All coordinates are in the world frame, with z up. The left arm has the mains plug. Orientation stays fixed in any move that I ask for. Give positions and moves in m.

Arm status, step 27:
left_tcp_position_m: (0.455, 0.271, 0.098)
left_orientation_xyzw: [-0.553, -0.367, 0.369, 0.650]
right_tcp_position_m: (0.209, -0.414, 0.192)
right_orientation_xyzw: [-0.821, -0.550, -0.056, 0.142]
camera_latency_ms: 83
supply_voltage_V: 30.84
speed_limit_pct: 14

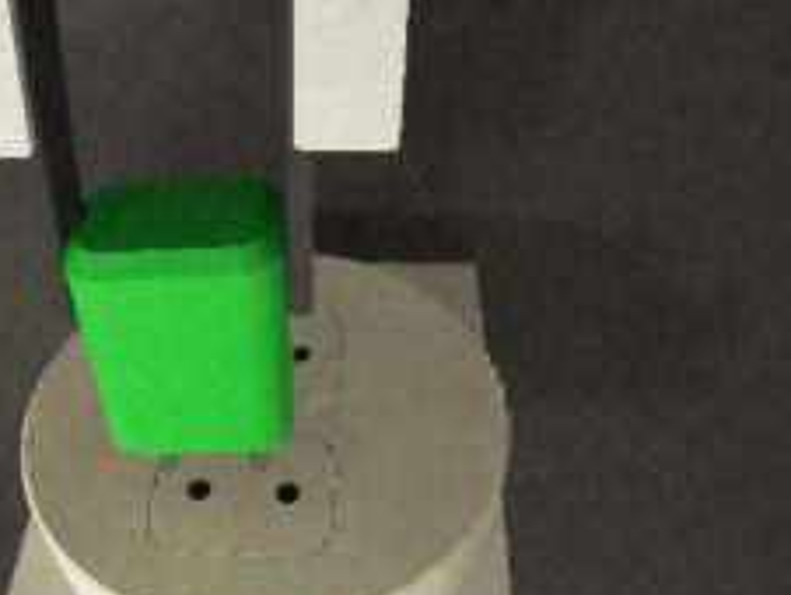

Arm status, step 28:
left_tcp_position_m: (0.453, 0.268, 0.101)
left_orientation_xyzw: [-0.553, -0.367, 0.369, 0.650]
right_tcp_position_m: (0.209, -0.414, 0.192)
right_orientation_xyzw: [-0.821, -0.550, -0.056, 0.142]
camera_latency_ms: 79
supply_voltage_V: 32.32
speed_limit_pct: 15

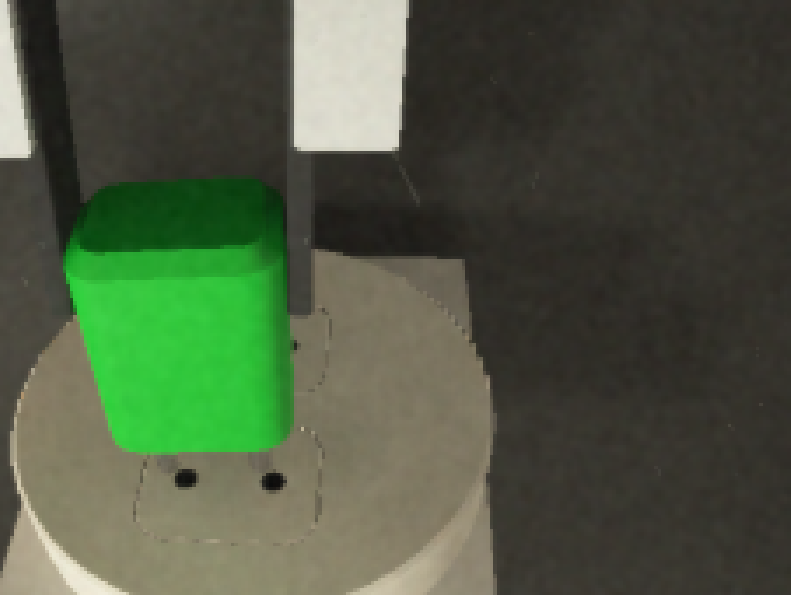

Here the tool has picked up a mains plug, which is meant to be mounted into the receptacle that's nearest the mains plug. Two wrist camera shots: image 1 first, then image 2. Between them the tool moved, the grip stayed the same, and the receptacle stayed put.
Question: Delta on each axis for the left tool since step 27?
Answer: (-0.002, -0.003, 0.003)

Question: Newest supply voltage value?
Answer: 32.32 V

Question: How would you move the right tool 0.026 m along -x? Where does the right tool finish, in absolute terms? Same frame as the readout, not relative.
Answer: (0.183, -0.414, 0.192)
